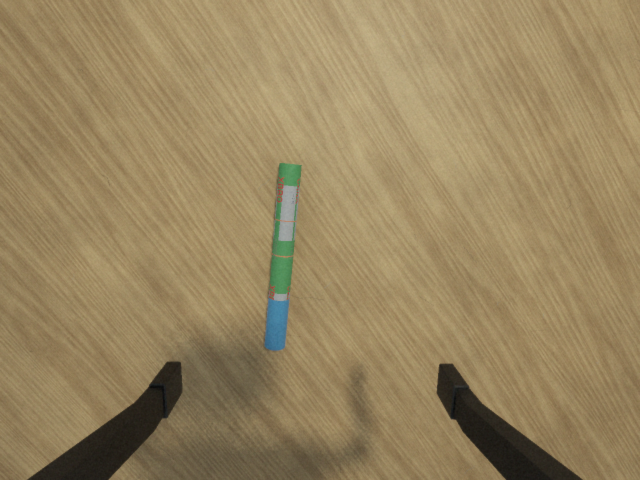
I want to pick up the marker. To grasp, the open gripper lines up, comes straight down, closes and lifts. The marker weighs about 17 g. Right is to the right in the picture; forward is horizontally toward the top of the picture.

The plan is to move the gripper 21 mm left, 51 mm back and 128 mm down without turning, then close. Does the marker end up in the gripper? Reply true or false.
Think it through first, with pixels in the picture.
Open fingertips: (217, 345) and (352, 346)
Their height above the table: 4 mm
Way in: clear.
The fingers overlap it by 12 mm from their tips.
Width at the pads: 16 mm
Once gripped, the pads press on it head-on.
Weight: about 17 g
Center of mass: (282, 259), 69 mm horizontally from the middle of where it's gripped
The pads can hold that.
Answer: true

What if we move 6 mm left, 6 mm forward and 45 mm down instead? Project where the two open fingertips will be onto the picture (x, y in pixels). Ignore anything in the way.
(200, 320) and (399, 322)

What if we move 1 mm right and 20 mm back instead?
(187, 418) and (435, 419)

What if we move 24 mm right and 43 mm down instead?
(254, 332) and (454, 333)
